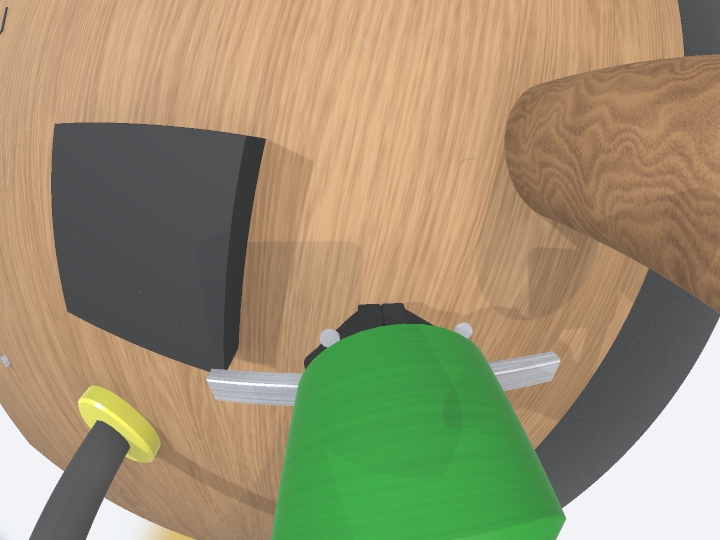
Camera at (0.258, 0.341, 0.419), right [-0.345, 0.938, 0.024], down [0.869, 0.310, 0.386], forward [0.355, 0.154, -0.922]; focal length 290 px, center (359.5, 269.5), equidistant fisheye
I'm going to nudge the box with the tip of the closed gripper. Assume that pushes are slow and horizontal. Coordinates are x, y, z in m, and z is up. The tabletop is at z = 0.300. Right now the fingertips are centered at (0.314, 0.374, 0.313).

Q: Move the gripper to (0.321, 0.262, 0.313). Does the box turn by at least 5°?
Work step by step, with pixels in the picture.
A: The push goes from (380, 310) to (145, 245).
In the picture, it goes mostly left.
The center of mass is at (133, 239).
The push's line passes through the center of mass.
Pushing left, through the center of mass, slides it with almost no turn.
Answer: No.
